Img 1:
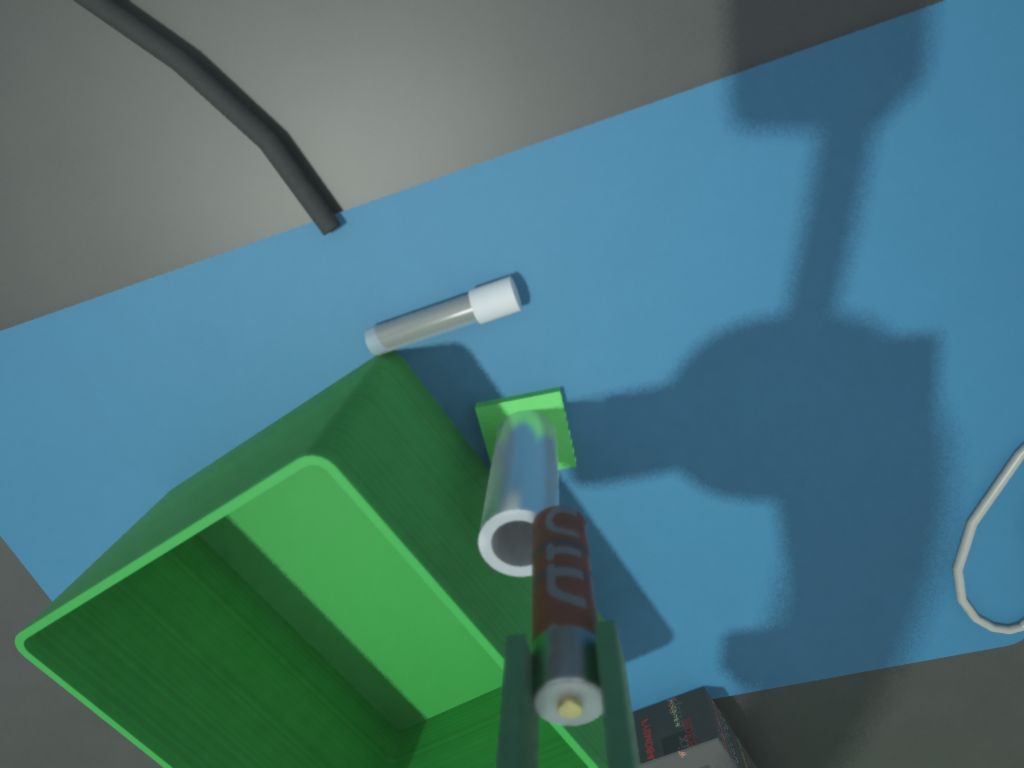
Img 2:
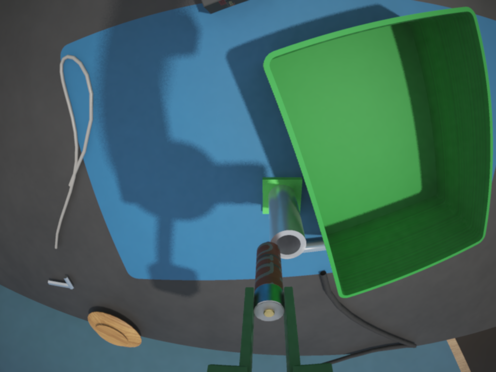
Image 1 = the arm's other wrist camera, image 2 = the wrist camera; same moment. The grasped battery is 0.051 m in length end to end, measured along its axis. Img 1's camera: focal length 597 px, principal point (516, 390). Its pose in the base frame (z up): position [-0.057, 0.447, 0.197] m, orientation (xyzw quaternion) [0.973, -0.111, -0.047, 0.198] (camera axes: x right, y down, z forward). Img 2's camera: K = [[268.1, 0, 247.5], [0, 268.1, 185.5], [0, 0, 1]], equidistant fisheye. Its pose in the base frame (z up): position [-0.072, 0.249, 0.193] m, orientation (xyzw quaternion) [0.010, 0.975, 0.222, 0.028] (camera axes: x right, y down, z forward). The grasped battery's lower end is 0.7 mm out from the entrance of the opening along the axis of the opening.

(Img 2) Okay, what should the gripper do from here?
Swing the grasped battery's tail end 5 deg to the far side, pivoting on its tip. Move the grasped battery 12.1 mm right and 3.1 mm to the near side. Then slide it straight in.
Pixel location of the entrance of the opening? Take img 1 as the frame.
(519, 544)
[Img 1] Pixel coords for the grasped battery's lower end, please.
(559, 525)
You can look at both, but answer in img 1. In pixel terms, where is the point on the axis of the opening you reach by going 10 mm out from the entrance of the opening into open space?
(517, 568)
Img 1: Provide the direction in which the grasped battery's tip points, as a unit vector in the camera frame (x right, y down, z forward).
[0.02, -0.48, 0.88]
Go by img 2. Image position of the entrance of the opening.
(288, 245)
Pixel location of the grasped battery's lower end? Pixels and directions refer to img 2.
(268, 251)
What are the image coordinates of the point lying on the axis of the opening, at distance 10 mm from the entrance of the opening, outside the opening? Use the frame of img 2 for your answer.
(289, 255)
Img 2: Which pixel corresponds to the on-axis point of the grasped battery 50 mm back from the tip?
(269, 311)
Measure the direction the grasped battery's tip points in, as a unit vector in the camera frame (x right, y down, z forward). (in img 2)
[0.06, -0.35, 0.94]
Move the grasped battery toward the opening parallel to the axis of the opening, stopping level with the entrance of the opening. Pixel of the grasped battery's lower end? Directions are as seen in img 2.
(268, 250)
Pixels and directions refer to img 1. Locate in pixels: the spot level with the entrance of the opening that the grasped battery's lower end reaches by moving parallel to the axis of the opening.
(558, 524)
